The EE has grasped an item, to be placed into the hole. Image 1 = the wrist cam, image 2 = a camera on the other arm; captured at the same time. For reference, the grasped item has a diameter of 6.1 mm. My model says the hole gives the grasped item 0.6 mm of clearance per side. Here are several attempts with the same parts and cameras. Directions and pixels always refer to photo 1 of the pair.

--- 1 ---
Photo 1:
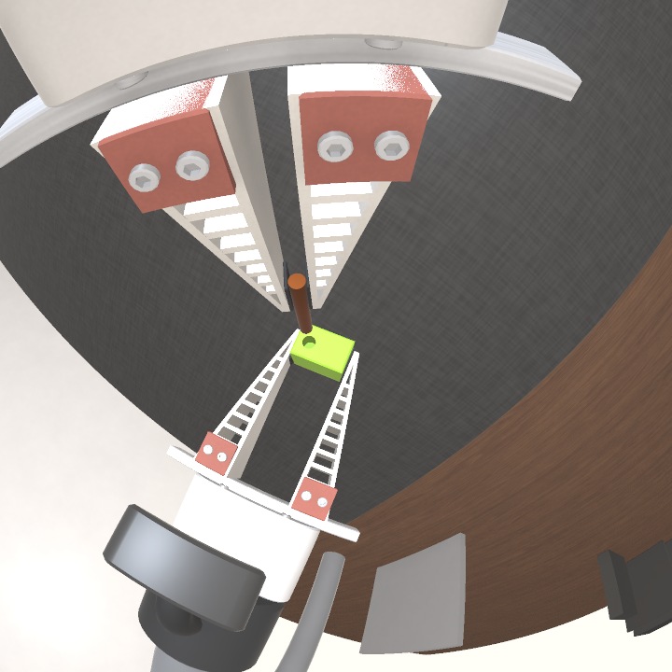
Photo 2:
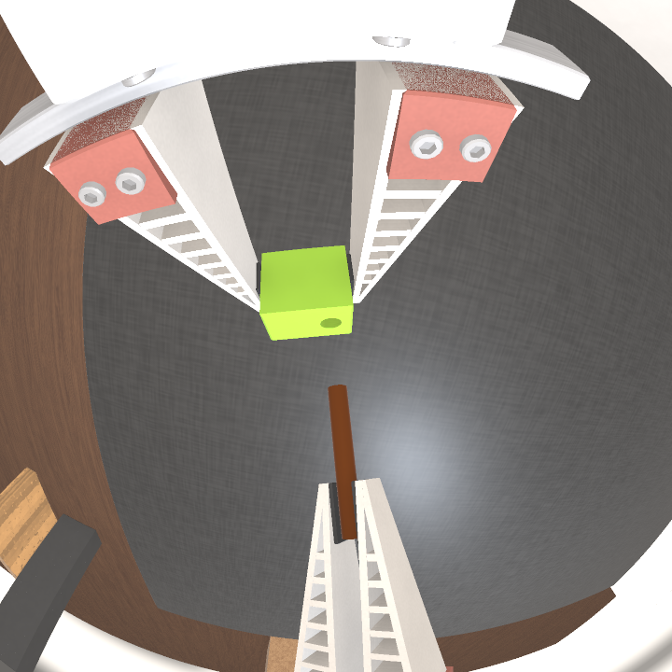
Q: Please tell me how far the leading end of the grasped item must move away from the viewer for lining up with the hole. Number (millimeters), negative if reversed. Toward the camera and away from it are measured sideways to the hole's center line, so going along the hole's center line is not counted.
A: 0.0
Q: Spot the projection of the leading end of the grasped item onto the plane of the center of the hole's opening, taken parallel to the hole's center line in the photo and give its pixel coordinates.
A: (309, 342)

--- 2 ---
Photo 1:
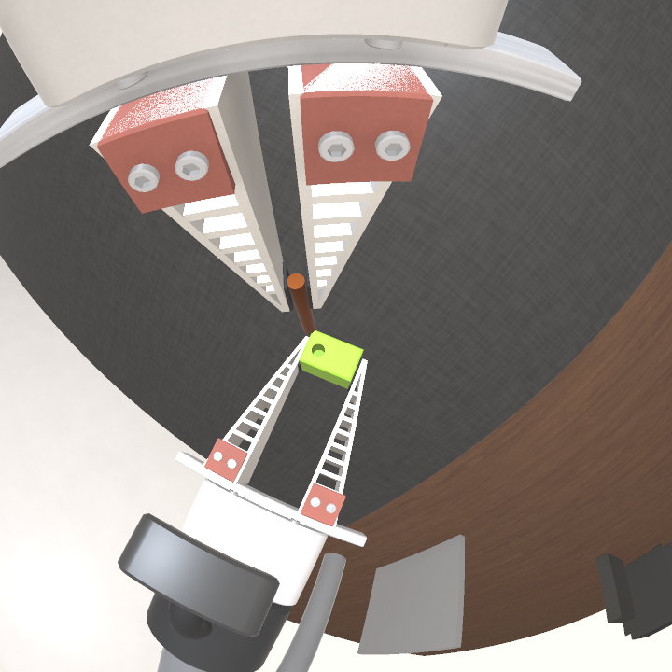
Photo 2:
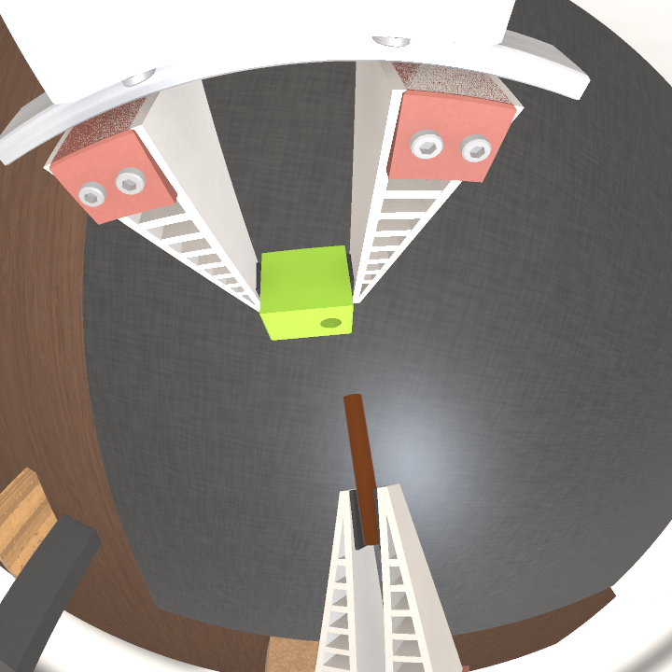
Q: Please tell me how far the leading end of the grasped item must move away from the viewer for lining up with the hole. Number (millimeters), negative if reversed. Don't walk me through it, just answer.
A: -4.2
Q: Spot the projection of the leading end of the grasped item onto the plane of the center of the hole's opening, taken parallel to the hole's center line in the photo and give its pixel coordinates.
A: (312, 343)
